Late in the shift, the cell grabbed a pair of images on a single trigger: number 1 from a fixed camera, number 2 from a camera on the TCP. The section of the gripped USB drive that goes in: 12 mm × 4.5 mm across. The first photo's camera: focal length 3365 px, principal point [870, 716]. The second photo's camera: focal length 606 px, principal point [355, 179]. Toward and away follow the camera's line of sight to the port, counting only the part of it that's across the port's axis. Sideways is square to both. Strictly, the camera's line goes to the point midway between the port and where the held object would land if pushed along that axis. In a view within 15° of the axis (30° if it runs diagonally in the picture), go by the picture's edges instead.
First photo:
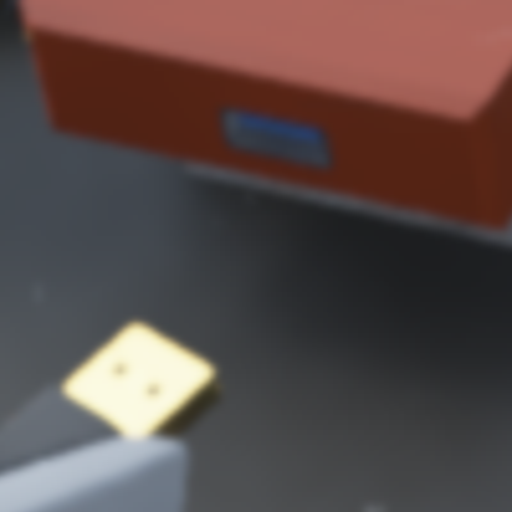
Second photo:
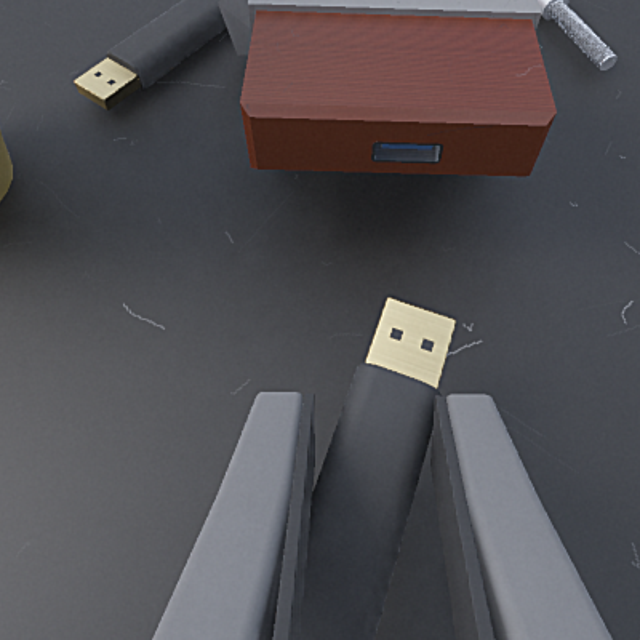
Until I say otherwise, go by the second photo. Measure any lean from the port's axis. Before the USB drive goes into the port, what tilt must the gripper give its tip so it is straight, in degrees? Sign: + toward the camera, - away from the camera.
-5°
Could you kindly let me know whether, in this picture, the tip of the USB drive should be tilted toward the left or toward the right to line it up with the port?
The tip should be tilted toward the left.
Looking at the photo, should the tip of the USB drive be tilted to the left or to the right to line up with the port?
To the left.
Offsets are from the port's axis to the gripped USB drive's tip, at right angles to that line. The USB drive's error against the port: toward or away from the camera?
Away
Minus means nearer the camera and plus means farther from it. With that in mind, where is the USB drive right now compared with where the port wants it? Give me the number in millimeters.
+7.4 mm
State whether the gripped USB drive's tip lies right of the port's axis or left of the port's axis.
Right
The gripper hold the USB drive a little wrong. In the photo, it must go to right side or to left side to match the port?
Left side
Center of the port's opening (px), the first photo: [276, 138]
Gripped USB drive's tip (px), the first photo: [180, 360]
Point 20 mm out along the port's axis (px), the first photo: [193, 250]
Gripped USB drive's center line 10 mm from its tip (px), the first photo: [113, 420]
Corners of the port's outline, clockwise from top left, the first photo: [223, 110], [322, 132], [328, 165], [230, 144]
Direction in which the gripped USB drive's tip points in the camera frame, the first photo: [0.62, -0.67, 0.41]
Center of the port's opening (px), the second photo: [407, 152]
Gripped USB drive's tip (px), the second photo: [420, 312]
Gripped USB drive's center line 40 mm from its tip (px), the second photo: [338, 575]
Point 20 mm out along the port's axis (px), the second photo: [411, 242]
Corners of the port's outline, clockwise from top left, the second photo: [375, 143], [440, 145], [437, 161], [374, 159]
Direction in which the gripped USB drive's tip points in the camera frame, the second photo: [0.34, -0.81, 0.48]
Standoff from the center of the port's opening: 29.5 mm
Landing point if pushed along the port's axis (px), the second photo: [412, 176]
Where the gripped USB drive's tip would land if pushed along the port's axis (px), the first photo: [300, 192]
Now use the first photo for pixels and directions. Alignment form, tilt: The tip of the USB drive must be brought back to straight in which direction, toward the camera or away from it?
The tip must be brought back 17° away from the camera.
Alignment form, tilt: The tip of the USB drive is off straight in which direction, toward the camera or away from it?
The tip is off straight by 17° toward the camera.
